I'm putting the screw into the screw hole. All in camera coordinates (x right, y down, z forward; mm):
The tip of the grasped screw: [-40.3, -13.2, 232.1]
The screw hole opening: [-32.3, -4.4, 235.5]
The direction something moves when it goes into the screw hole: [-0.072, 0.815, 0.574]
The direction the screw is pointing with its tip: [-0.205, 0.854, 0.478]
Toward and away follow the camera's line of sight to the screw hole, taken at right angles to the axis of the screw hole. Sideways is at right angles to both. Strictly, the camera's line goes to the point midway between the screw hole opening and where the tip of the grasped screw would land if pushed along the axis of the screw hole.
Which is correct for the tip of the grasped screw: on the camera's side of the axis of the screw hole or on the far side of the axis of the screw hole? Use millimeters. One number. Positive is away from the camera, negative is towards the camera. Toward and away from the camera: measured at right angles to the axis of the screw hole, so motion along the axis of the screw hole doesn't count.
3.5
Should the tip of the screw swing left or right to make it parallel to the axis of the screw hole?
right
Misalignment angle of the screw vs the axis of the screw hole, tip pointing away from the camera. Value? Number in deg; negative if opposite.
-4.7
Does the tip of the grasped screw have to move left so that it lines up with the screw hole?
no
